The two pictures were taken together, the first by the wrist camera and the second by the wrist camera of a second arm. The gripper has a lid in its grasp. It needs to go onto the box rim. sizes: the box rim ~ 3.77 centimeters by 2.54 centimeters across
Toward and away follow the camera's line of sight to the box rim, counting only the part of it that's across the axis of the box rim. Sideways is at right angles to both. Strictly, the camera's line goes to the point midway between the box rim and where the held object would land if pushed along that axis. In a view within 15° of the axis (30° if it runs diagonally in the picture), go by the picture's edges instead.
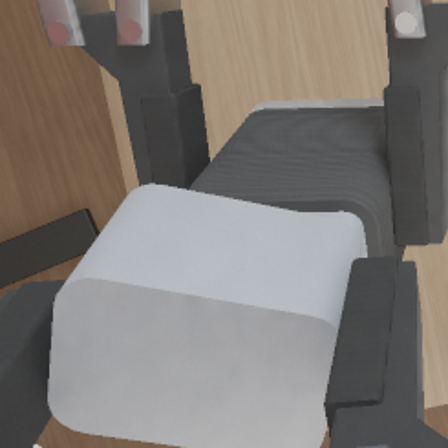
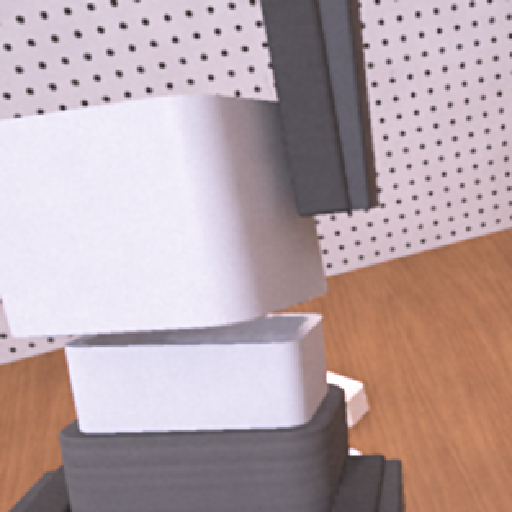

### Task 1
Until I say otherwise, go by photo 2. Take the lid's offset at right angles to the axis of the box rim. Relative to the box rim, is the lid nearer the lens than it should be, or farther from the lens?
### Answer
Nearer
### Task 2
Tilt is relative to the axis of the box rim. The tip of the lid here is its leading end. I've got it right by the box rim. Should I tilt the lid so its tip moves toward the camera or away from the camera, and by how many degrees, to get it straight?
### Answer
Tip away from the camera, 3°
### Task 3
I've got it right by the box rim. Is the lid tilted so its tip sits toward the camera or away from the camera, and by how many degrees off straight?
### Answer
Tip toward the camera, 3°
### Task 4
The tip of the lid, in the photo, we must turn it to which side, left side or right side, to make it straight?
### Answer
left
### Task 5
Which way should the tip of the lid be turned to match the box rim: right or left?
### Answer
Left
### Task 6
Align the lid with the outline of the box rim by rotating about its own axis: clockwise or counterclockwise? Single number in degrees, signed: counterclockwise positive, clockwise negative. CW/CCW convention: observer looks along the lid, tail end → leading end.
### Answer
18
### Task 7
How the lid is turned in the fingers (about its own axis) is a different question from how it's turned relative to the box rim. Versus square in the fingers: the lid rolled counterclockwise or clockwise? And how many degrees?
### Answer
18° clockwise
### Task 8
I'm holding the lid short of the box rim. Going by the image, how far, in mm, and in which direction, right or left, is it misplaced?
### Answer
3.5 mm, left
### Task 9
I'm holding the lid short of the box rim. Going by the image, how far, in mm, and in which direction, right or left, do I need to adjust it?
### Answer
3.5 mm, right
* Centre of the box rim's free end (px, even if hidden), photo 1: (258, 305)
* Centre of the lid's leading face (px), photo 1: (239, 270)
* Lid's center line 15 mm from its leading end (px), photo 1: (219, 318)
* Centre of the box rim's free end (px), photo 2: (203, 329)
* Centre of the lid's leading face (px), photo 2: (178, 313)
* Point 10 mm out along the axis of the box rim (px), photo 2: (196, 271)
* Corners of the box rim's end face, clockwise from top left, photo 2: (55, 348), (122, 317), (325, 313), (298, 342)
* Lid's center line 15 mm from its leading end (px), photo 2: (157, 217)
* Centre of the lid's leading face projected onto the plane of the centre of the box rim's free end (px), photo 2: (183, 343)
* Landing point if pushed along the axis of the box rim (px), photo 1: (247, 256)
